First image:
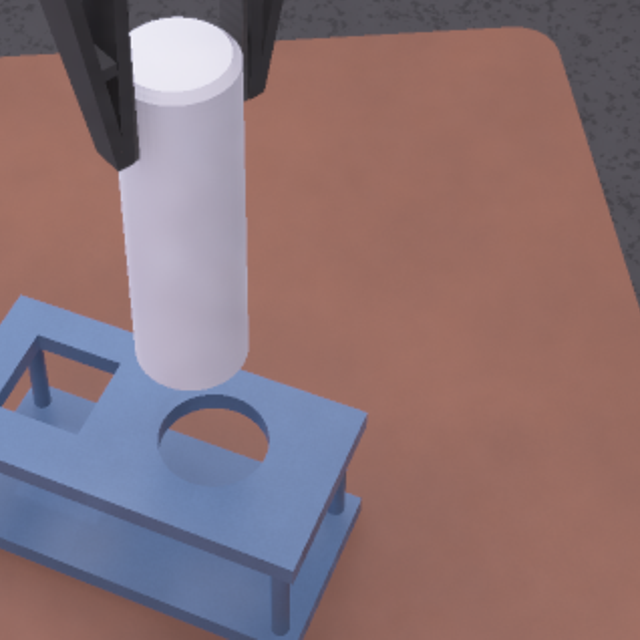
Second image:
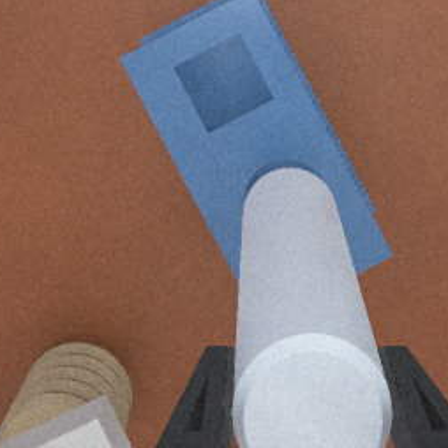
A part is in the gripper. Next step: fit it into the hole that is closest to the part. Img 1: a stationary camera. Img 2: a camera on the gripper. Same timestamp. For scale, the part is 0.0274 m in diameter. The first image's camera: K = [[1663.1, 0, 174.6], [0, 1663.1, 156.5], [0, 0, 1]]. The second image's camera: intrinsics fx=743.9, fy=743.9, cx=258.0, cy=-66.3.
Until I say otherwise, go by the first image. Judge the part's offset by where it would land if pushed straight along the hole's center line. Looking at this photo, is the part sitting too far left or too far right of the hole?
It's sitting too far left.
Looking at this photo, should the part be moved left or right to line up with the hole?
It should be moved right.
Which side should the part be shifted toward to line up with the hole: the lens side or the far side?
the lens side
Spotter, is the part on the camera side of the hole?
No
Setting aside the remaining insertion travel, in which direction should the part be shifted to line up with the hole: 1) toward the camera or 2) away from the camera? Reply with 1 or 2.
1
